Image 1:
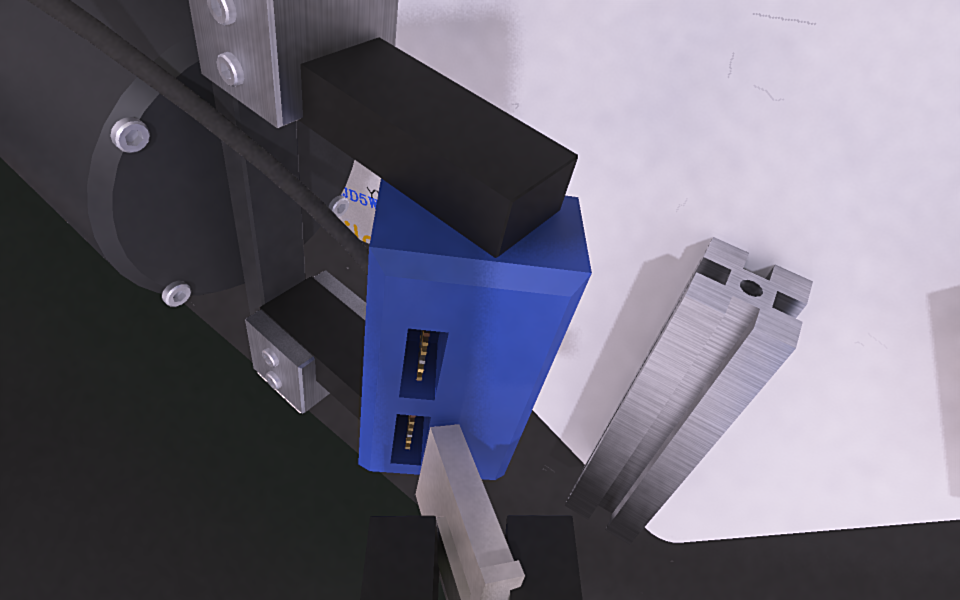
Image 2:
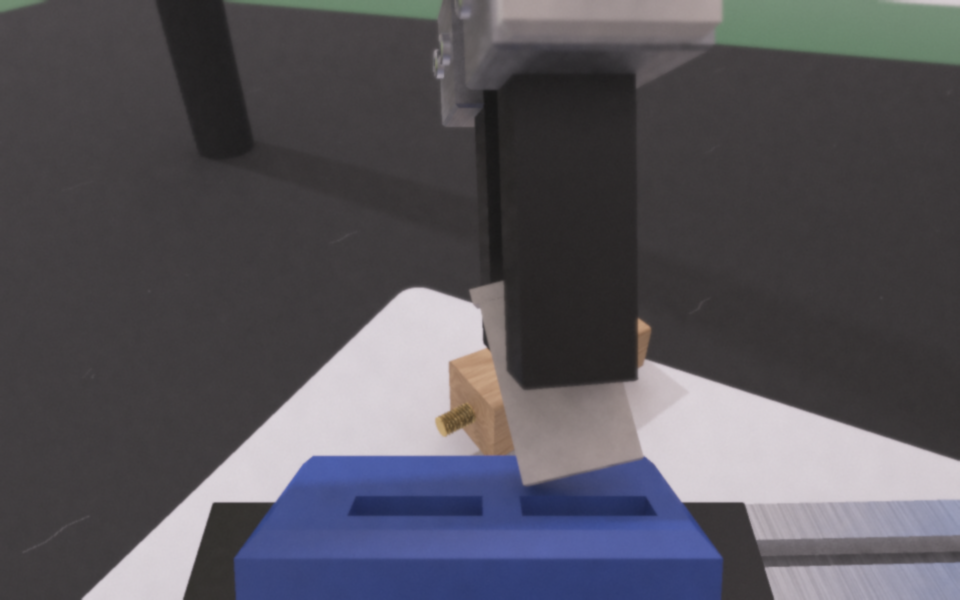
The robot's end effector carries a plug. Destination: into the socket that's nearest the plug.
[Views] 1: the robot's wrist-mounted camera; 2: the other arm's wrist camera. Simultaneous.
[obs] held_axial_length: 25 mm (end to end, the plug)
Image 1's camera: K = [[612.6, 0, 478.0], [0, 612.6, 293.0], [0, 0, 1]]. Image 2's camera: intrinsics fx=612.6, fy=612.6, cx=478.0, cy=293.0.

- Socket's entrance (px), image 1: [409, 441]
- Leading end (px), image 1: [436, 459]
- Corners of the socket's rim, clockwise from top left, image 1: [396, 413], [431, 416], [420, 465], [390, 463]
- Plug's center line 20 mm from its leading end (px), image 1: [476, 578]
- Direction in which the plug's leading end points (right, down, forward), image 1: [-0.31, -0.56, 0.77]
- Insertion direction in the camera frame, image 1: [0.00, -0.74, 0.67]
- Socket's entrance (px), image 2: [586, 505]
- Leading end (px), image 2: [582, 470]
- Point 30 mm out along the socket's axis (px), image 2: [591, 252]
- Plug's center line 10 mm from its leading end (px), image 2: [562, 392]
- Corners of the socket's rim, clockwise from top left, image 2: [519, 496], [645, 496], [657, 515], [522, 515]
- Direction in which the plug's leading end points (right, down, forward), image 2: [0.24, 0.96, -0.17]
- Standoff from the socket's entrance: 0.25 cm
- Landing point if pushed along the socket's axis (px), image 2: [582, 489]
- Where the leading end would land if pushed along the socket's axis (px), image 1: [436, 444]
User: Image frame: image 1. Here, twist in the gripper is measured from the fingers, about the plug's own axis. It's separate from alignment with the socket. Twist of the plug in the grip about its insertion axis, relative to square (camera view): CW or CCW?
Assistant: CW
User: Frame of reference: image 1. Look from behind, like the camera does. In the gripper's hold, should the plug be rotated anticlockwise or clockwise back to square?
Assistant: It should be rotated anticlockwise by 12 degrees.
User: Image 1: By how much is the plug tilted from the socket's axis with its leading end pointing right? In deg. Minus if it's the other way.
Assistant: -17
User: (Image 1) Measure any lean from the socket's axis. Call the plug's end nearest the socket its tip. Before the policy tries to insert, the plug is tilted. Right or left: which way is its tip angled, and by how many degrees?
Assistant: Left, 17 degrees
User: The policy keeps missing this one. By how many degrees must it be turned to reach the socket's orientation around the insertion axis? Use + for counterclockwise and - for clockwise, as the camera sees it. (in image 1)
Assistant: 4°
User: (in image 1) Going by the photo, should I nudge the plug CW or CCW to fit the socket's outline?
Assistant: Nudge it 4° CCW.
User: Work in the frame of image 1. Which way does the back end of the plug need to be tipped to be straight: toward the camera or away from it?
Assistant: The back end needs to be tipped away from the camera.
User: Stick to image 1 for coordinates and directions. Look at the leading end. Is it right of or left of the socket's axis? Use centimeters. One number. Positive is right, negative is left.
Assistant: 0.43
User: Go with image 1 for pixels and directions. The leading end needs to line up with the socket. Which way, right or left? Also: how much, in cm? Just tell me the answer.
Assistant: Left, 0.43 cm
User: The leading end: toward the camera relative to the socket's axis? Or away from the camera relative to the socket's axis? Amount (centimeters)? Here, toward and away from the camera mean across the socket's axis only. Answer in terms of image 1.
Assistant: Away, 0.06 cm
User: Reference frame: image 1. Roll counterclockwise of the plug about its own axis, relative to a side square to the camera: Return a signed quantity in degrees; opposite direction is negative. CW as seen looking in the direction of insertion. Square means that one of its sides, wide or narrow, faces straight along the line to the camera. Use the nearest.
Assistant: -22
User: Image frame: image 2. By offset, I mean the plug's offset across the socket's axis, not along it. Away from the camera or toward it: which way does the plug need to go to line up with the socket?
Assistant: toward
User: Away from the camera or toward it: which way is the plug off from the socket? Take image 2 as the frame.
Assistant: away
